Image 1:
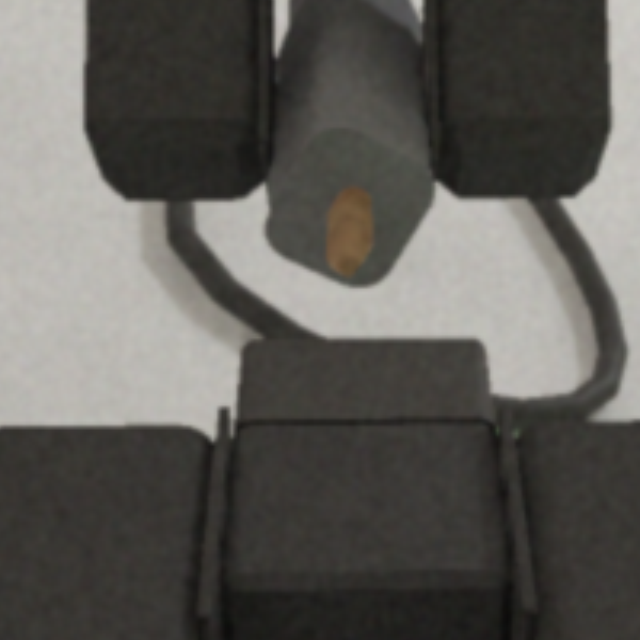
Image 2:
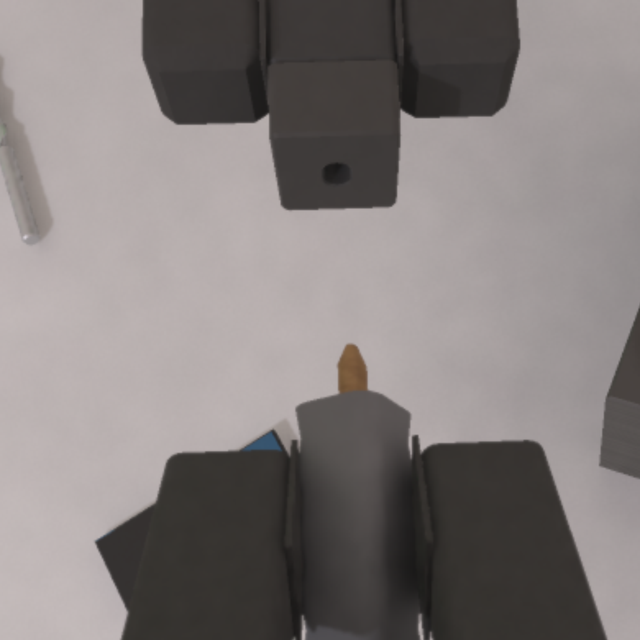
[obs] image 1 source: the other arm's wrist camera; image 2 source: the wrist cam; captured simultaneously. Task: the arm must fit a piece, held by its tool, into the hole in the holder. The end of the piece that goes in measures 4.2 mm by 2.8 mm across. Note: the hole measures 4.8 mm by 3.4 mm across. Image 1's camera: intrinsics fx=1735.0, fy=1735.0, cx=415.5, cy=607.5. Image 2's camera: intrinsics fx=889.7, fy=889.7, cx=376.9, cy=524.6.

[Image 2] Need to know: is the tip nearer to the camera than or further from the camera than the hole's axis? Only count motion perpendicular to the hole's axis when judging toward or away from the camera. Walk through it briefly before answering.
Image 2: tip at [351, 346], hole at [337, 175]
Image 1: tip at [349, 267], hole at [365, 447]
Let g be the gap along the axis, d the offset away from image 2's camera, and s the offset to the right in image 2
s ≈ 1.0 mm
In image 2 it looks 18.9 mm out along the axis: 0.85 g + 0.53 d = 18.9
In image 1 it looks 13.3 mm out along the axis: 0.56 g - 0.83 d = 13.3
Solving: g = 22.7 mm, d = -0.7 mm
Answer: nearer
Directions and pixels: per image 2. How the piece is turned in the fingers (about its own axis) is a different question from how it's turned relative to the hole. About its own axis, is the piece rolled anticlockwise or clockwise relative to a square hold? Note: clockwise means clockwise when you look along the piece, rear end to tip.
anticlockwise
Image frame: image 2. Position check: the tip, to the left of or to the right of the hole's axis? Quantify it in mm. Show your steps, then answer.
Tip at [351, 346], hole at [337, 175]
Gap along the axis ≈ 22.6 mm
Pushed straight in, it lands at [344, 171]
Its miss has a component of 7.8 px to the right
Scale that way ≈ 8.11 px/mm
Offset = 7.8 / 8.11 = 1.0 mm
Answer: right, 1.0 mm
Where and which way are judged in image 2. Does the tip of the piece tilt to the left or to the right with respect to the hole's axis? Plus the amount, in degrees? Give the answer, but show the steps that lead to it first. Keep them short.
Tip at [351, 346]
30 mm back along its center line: [361, 597]
If it were straight, that would be at [361, 599]
The difference has a component of 0.6 px to the right
At about 8.95 px/mm, that's 0.6 / 8.95 = 0.1 mm
Its rear end leans asin(0.1 / 30) = 0° that way
Answer: 0°
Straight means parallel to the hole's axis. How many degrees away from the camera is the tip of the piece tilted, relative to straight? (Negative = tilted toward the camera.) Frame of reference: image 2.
3°
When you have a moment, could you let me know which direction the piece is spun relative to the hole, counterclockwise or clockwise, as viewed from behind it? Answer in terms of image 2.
Counterclockwise
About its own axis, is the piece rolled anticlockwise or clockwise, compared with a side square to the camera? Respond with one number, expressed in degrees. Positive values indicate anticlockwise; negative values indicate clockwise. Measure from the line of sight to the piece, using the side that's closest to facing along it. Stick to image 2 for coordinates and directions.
29
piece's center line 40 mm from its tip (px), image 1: [348, 36]
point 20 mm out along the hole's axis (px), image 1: [363, 292]
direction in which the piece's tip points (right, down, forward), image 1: [0.03, 0.67, -0.74]
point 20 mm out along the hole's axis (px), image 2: [342, 327]
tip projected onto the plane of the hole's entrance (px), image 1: [349, 438]
